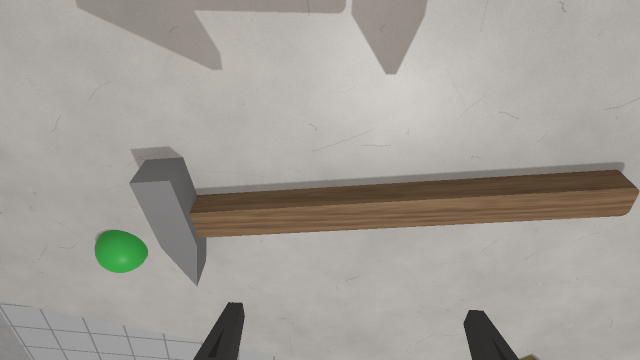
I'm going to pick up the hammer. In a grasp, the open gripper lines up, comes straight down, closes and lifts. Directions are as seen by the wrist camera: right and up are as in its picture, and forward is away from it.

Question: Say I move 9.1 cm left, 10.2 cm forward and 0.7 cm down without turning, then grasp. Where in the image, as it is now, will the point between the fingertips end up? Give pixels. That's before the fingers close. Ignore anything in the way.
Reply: [178, 262]

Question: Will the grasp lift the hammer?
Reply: No

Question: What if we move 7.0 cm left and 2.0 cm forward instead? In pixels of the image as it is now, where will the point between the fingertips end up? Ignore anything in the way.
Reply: [150, 293]

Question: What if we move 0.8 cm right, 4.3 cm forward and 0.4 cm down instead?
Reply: [365, 287]

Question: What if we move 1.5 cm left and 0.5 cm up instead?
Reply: [305, 295]

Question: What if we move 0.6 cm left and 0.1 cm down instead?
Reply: [334, 316]

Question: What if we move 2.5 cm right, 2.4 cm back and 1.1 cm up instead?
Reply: [468, 302]

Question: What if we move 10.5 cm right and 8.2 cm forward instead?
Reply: [543, 257]

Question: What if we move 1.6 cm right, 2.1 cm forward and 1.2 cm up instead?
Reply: [392, 257]
